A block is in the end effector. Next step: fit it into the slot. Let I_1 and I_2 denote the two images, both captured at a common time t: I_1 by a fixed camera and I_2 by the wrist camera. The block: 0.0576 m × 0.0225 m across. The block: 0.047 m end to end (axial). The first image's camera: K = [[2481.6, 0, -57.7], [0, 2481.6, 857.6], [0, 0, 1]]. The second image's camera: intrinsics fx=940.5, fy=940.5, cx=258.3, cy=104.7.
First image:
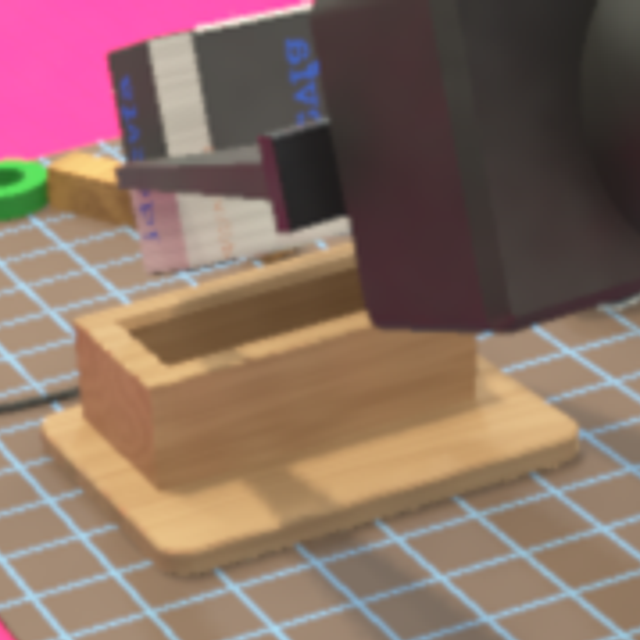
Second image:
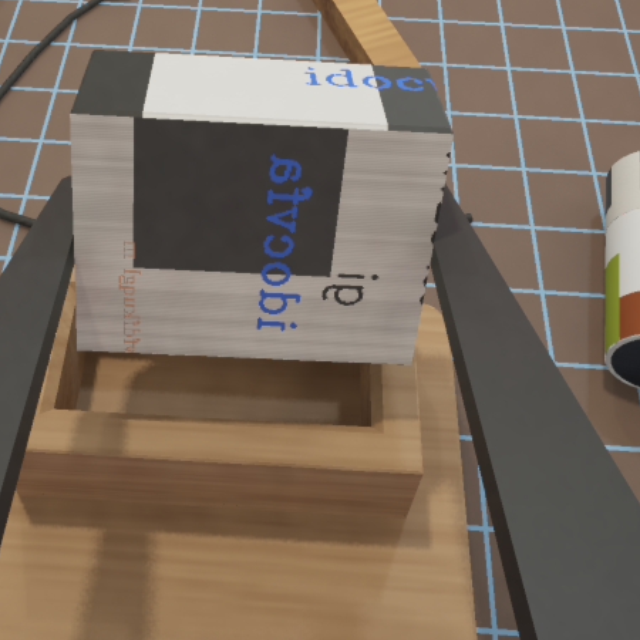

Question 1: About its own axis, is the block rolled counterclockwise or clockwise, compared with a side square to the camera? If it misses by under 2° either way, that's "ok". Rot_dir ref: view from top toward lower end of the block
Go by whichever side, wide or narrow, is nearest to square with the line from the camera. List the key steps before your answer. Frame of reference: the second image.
Across its lower end, its midline runs from [90, 310] to [397, 324]
Square to the camera, that would run from [92, 305] to [398, 329]
So it's rolled about 3° counterclockwise
So: Counterclockwise
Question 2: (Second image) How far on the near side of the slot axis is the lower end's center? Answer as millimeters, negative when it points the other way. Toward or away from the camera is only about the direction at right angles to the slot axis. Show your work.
The second image: lower end at [245, 317], slot at [217, 353]
The first image: lower end at [288, 245], slot at [271, 306]
Let g be the gap along the axis, d the offset away from the second image's camera, and s the offset to the right in the second image
s ≈ 5.5 mm
In the second image it looks 6.0 mm out along the axis: 0.45 g + 0.89 d - 0.03 s = 6.0
In the first image it looks 12.5 mm out along the axis: 0.91 g + 0.35 d + 0.21 s = 12.5
Solving: g = 12.2 mm, d = 0.8 mm
So: -0.8
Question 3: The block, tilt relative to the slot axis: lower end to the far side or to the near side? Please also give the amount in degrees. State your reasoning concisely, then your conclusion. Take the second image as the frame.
Lower end at [245, 317]
30 mm back along its center line: [255, 178]
If it were straight, that would be at [245, 224]
The difference has a component of 54.0 px to the far side
At about 5.01 px/mm, that's 54.0 / 5.01 = 10.8 mm
Its top leans asin(10.8 / 30) = 21° that way, so its lower end points to the near side
So: Near side, 21°
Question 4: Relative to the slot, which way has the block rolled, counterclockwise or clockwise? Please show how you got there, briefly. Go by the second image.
Across its lower end, its midline runs from [90, 310] to [397, 324]
Matched to the slot, that would run from [92, 305] to [398, 329]
So it's rolled about 3° counterclockwise
So: Counterclockwise
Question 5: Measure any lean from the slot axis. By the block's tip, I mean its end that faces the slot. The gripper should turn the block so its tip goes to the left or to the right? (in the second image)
So the tip goes to the right.
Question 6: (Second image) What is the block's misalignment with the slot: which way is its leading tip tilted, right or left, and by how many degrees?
Left, 4 degrees
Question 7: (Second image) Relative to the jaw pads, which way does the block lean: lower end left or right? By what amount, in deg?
Left, 3°
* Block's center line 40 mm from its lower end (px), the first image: [255, 54]
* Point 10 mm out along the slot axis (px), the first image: [269, 263]
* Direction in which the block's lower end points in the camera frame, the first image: [0.21, 0.95, 0.25]
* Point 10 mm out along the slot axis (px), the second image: [215, 328]
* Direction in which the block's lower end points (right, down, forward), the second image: [-0.07, 0.89, 0.46]
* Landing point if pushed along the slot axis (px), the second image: [245, 348]
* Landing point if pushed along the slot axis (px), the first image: [290, 298]
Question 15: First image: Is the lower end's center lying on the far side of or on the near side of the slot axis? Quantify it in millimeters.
Far side, 3.6 mm
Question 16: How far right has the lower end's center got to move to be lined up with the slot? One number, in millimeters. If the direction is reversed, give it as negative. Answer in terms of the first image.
-4.2
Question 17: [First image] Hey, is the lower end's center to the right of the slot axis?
Yes
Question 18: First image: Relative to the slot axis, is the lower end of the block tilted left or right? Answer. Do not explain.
Right
